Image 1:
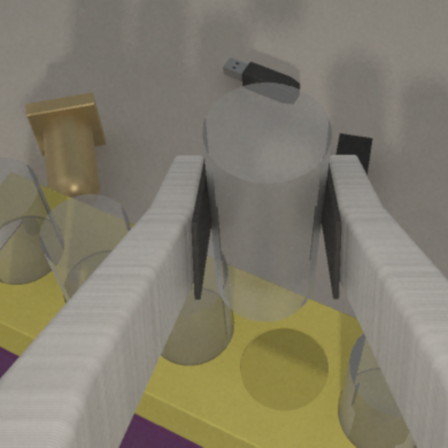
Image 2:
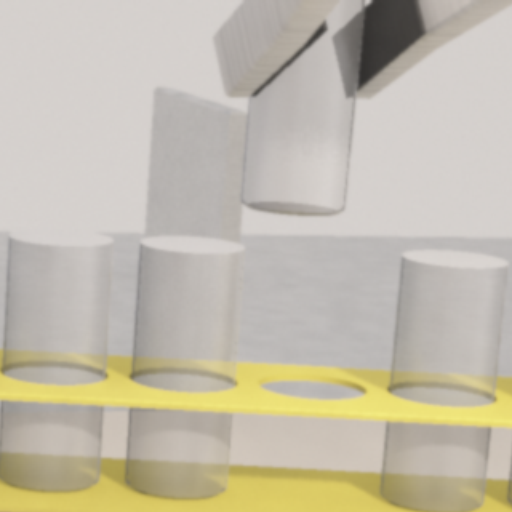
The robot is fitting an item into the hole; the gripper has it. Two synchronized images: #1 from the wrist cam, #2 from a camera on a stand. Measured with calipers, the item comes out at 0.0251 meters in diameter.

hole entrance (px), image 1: (284, 366)
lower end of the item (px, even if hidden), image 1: (265, 278)
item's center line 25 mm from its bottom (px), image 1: (266, 226)
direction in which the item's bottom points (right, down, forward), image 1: [-0.02, 0.59, 0.81]
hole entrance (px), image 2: (312, 386)
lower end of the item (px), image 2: (292, 208)
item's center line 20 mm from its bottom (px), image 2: (299, 124)
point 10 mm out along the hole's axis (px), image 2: (315, 346)
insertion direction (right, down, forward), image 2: [-0.05, 0.97, 0.23]
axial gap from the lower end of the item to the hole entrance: 42.4 mm
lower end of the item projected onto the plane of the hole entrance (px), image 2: (278, 381)
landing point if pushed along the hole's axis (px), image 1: (265, 345)

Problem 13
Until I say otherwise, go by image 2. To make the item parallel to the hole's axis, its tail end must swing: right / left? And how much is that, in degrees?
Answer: 0 deg

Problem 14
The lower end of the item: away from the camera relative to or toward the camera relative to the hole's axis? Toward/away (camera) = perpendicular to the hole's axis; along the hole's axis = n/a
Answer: away

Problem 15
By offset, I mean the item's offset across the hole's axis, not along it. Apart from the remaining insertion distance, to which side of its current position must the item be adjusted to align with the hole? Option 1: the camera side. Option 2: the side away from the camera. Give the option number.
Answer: 1
